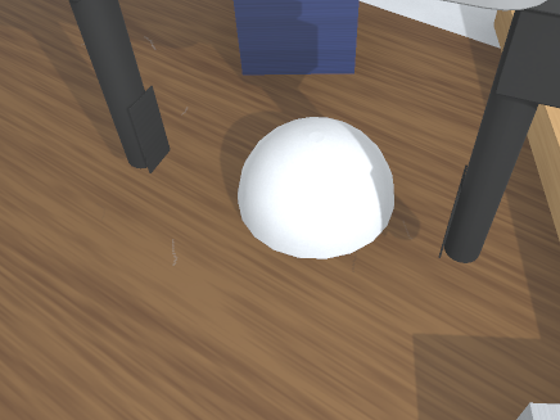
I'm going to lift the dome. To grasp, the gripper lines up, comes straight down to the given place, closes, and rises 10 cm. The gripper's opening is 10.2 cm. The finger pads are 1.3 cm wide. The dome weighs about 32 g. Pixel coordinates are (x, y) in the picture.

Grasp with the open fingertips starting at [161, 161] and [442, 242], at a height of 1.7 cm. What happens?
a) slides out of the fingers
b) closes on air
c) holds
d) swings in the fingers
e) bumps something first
a
